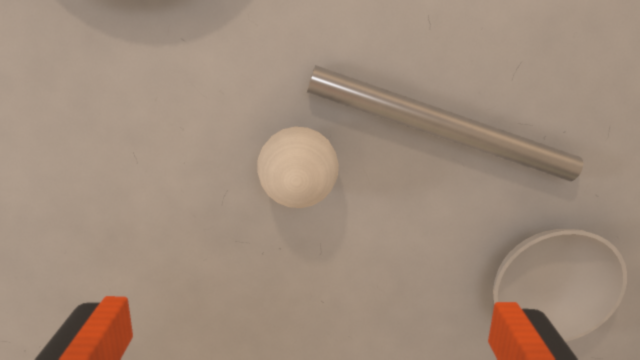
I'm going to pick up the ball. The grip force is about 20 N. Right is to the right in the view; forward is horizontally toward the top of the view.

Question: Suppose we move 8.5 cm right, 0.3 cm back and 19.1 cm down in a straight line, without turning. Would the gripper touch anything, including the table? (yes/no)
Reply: no
